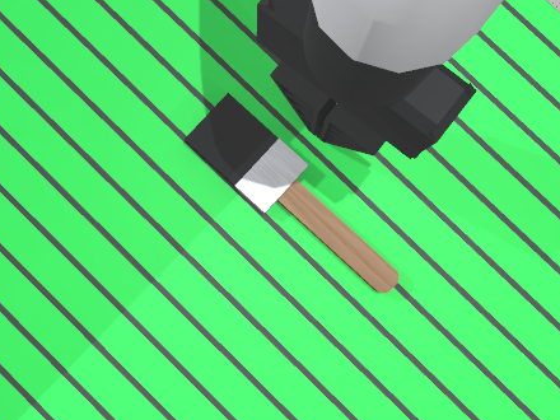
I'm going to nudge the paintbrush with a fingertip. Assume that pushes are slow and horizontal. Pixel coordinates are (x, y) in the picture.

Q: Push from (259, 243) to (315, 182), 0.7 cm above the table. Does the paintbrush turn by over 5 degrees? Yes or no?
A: Yes
